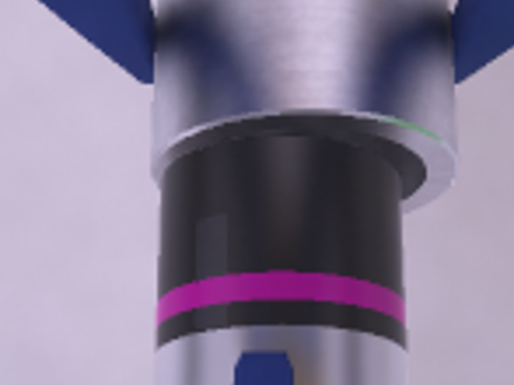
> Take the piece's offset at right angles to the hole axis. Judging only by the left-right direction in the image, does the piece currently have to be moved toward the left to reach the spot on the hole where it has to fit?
No
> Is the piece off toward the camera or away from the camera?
toward the camera
